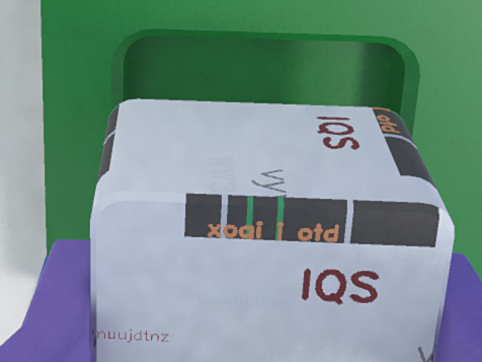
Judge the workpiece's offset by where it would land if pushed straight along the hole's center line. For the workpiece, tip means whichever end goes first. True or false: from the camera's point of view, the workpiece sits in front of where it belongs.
False

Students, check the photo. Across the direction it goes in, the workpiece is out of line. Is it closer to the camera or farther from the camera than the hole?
Farther

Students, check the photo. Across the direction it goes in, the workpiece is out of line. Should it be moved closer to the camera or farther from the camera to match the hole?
Closer

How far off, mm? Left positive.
2.7 mm

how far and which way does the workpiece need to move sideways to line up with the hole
2.7 mm right

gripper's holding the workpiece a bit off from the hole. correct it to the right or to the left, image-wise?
to the right
